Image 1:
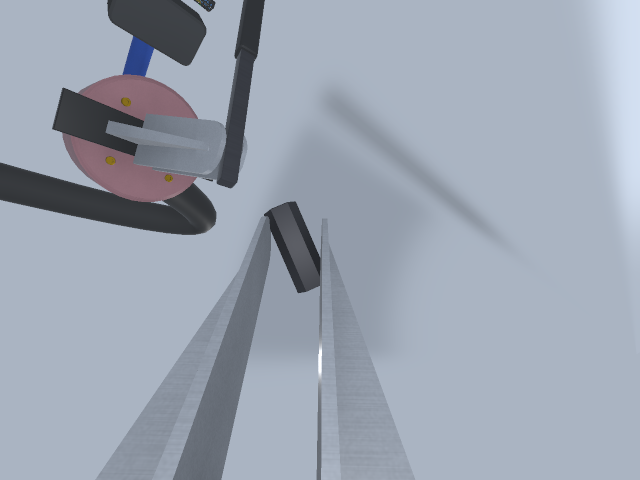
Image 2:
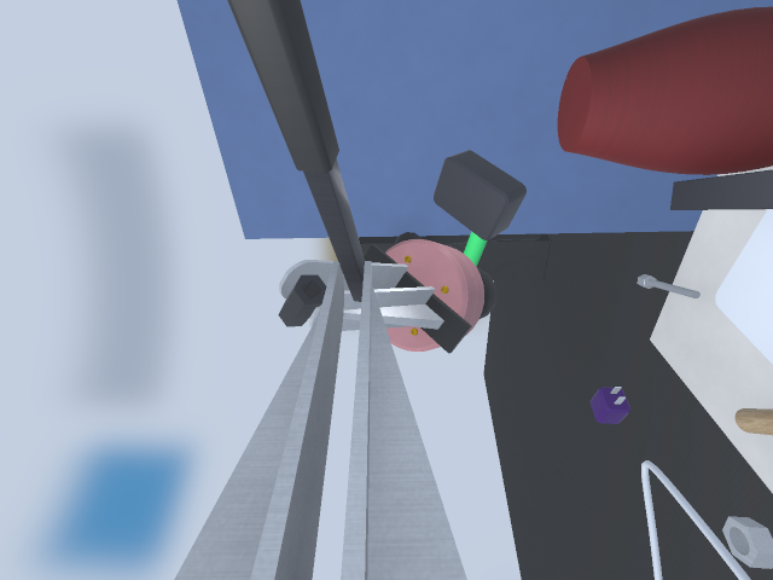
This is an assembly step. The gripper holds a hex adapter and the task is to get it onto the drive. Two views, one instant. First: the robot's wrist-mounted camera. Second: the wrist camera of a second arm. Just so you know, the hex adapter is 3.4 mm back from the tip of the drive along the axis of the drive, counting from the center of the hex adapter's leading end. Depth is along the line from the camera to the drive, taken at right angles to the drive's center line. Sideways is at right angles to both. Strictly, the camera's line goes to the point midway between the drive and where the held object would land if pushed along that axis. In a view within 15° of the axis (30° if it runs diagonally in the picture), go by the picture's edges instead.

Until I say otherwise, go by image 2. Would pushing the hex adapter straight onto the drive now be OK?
No. Swing the hex adapter's tail end 25 degrees right and 21 degrees towards the camera, pivoting on its leading end. Twist it 35 degrees clockwise, as seen from its tail end. Shift the hex adapter 17.4 mm right and 14.8 mm towards the camera. Then slide it straight on.
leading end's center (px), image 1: [279, 207]
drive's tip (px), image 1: [226, 184]
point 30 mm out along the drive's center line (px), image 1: [215, 259]
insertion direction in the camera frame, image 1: [0.03, -0.94, 0.33]
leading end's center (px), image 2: [311, 289]
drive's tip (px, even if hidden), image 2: [363, 295]
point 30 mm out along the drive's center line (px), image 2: [373, 326]
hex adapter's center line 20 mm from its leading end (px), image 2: [300, 304]
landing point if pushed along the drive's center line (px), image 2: [309, 285]
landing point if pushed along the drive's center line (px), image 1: [280, 200]
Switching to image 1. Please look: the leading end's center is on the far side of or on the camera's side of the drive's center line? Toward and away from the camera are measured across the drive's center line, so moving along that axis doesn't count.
far side
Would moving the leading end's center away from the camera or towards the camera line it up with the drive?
towards
